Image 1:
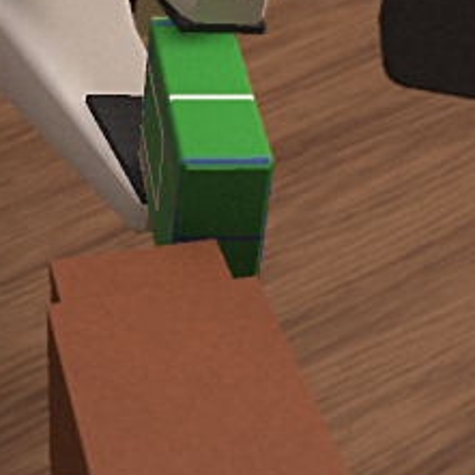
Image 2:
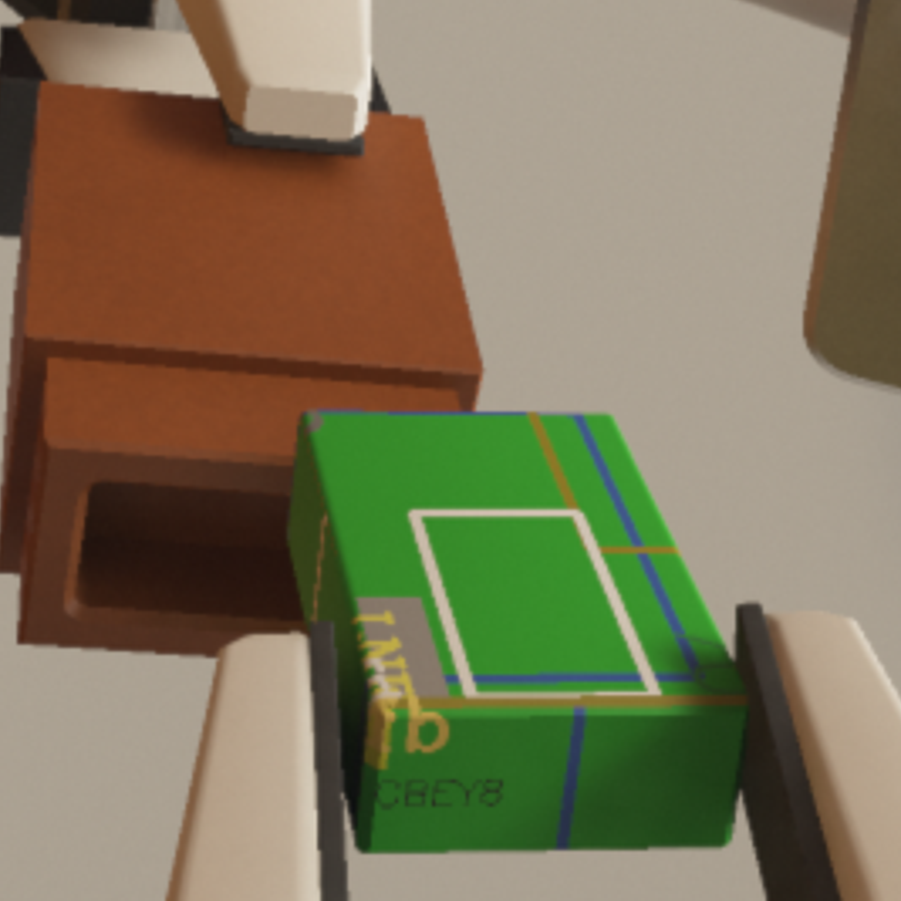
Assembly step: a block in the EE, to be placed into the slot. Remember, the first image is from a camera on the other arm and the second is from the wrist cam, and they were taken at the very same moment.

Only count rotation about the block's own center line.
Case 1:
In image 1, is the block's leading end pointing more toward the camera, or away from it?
toward
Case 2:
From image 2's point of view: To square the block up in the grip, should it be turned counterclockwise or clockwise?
counterclockwise
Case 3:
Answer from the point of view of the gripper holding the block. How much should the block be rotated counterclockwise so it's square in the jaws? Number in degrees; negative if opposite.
+8
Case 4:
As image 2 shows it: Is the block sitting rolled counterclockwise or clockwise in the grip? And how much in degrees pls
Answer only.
clockwise, 8°
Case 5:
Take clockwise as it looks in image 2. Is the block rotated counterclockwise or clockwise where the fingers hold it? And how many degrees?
clockwise, 8°
